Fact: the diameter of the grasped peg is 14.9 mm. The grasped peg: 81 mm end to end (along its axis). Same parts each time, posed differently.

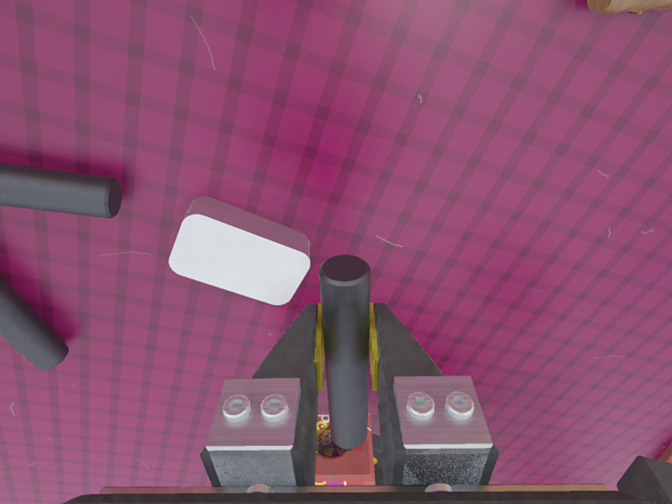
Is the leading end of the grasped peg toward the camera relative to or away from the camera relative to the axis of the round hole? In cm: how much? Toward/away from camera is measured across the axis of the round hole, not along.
toward, 0.60 cm
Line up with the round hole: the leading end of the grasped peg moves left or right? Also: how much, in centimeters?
left, 0.76 cm
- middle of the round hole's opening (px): (330, 438)

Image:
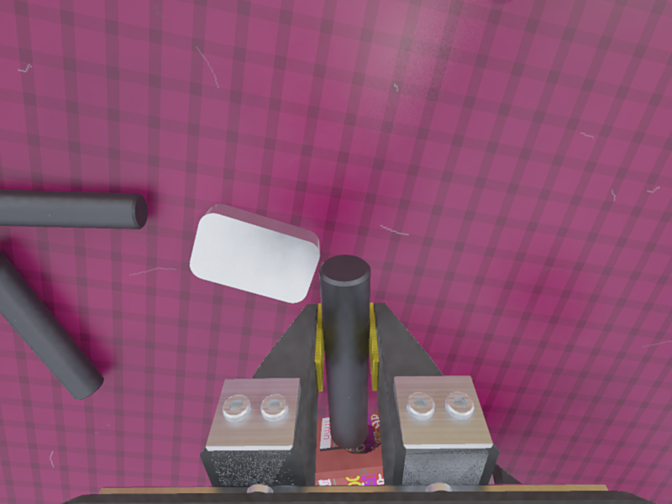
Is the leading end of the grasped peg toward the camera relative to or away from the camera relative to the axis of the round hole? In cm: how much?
toward, 0.16 cm
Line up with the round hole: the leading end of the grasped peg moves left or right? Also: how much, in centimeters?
right, 0.48 cm
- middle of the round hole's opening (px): (361, 435)

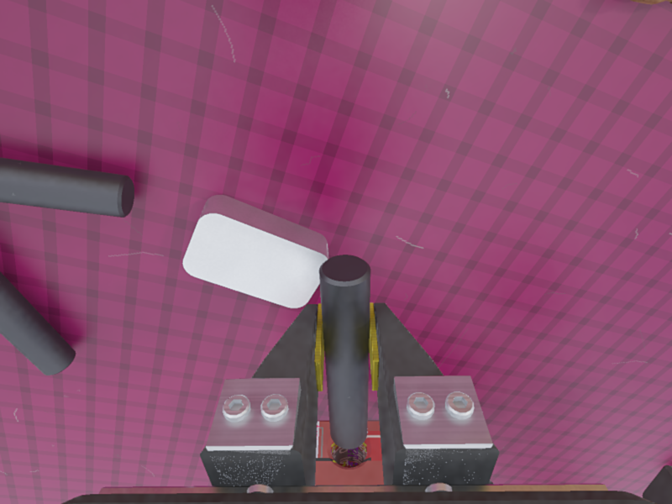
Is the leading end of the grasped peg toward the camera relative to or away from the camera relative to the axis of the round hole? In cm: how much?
away, 0.01 cm
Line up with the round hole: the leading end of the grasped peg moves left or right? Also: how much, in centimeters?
0.00 cm
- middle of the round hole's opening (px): (349, 447)
